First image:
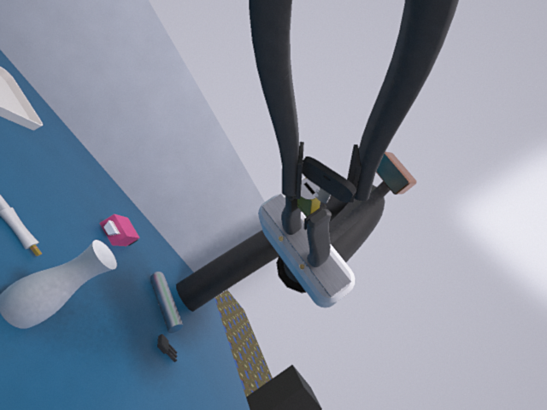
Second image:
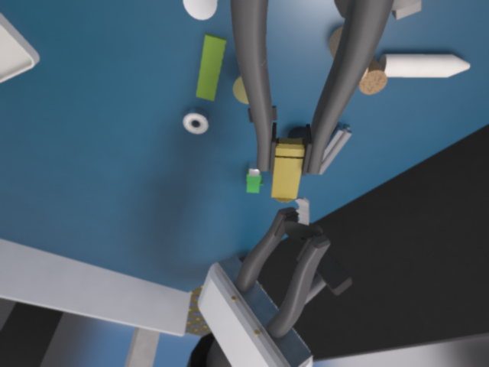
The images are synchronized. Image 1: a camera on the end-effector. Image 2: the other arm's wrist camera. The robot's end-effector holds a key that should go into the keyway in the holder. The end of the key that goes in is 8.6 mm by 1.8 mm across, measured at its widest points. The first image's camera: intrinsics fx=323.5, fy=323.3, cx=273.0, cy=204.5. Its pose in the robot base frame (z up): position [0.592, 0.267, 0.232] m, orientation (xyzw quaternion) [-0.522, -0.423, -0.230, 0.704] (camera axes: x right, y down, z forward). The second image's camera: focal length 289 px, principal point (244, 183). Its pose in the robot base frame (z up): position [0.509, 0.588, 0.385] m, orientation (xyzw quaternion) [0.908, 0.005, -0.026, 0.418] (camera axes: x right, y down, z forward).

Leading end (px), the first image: (320, 199)
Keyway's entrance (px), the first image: (309, 188)
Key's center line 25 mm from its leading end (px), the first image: (323, 189)
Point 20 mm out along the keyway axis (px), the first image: (310, 173)
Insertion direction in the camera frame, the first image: [0.06, 0.38, 0.92]
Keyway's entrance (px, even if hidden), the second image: (283, 193)
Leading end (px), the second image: (301, 198)
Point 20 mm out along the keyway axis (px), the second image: (281, 213)
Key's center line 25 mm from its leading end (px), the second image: (302, 218)
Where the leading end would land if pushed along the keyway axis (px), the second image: (302, 193)
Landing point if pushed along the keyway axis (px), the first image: (319, 202)
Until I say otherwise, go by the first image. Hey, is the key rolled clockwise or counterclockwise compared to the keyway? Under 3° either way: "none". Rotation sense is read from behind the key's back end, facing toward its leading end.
Counterclockwise
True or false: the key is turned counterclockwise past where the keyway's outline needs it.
True
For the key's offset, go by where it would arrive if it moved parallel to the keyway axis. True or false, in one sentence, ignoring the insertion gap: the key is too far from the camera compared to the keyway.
False, it is not too far from the camera.
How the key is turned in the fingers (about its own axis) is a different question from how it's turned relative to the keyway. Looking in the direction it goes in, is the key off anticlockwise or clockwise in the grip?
clockwise
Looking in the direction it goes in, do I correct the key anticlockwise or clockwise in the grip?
anticlockwise
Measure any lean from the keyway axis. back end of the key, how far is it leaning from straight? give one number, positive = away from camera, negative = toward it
-11.6°
